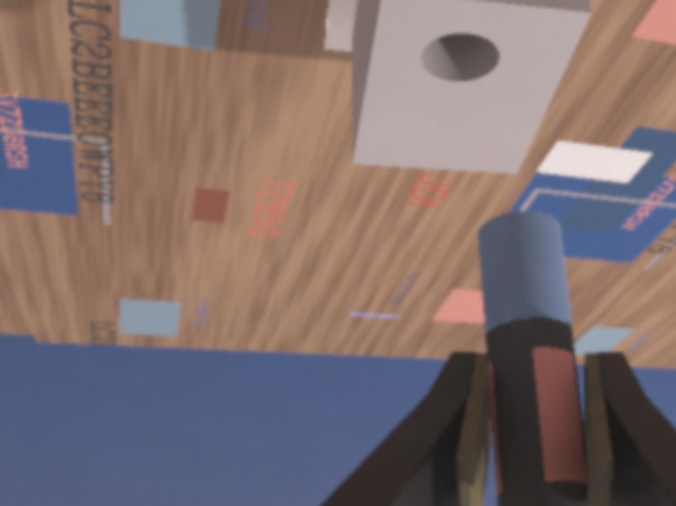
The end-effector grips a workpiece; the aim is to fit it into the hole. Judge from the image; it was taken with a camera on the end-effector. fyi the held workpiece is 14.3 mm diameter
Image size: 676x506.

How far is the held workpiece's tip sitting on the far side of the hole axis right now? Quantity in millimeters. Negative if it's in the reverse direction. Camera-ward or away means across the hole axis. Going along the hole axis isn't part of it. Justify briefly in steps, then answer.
Tip at [518, 229], hole at [460, 58]
Gap along the axis ≈ 36.0 mm
Pushed straight in, it lands at [503, 61]
Its miss has a component of 5.8 px away from the camera
Scale that way ≈ 3.28 px/mm
Offset = 5.8 / 3.28 = 1.8 mm
Final answer: 1.8
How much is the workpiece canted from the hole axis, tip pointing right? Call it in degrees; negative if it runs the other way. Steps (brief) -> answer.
Tip at [518, 229]
30 mm back along its center line: [534, 396]
If it were straight, that would be at [533, 397]
The difference has a component of 1.0 px right
At about 6.33 px/mm, that's 1.0 / 6.33 = 0.2 mm
Its rear end leans asin(0.2 / 30) = 0° that way
Final answer: 0
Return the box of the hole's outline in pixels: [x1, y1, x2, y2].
[420, 32, 499, 81]
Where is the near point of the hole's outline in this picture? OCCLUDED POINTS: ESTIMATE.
[457, 33]
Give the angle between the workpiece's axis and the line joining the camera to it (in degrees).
62
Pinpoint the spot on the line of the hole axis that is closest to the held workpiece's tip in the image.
[471, 228]
